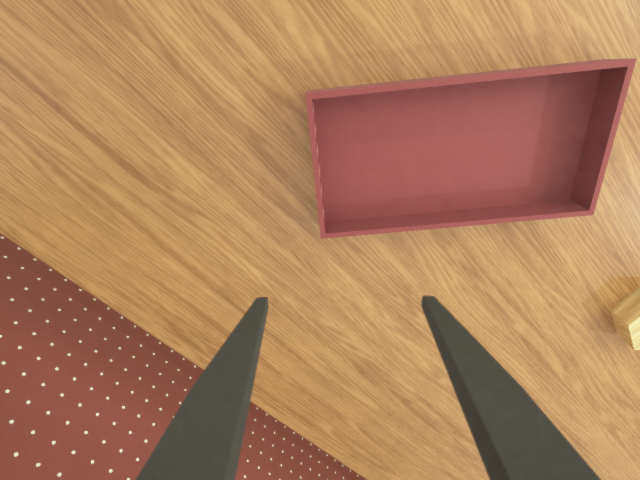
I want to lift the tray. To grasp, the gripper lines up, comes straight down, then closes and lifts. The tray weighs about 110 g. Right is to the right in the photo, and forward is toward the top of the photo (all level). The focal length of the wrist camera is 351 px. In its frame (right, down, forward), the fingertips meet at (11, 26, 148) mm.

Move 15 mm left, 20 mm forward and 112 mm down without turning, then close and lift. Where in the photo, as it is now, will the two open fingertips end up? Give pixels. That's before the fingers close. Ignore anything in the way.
(265, 177) and (360, 176)

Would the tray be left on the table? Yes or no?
Yes

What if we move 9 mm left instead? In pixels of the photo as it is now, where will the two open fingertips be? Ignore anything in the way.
(246, 301) and (400, 300)

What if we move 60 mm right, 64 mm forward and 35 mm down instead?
(407, 130) and (559, 129)
